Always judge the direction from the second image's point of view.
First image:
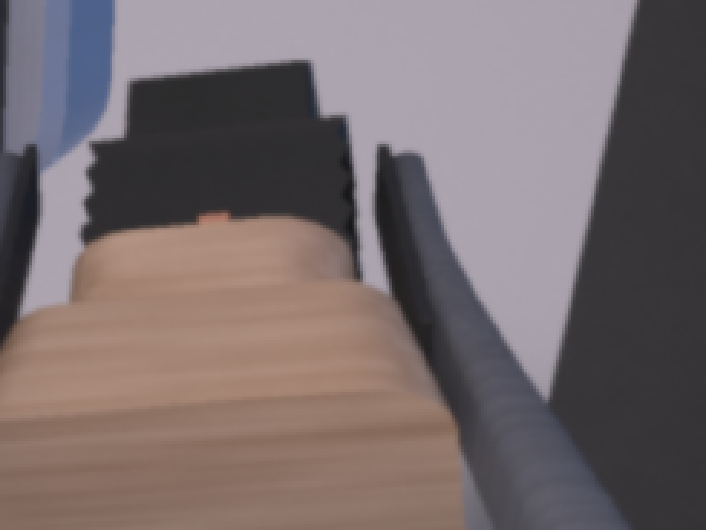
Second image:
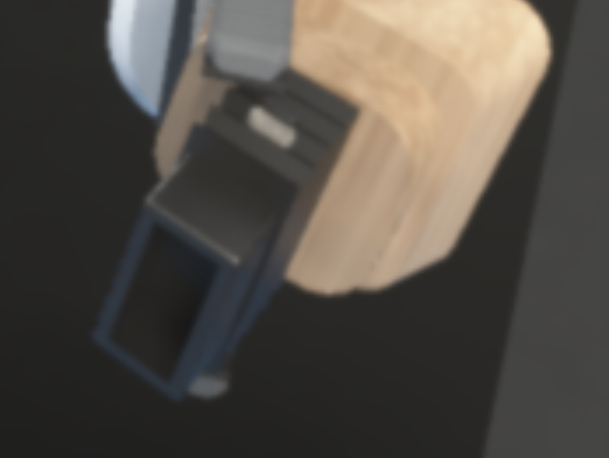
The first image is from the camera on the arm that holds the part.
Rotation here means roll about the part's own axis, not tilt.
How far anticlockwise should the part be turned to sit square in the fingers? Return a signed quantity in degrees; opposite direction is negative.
10.2
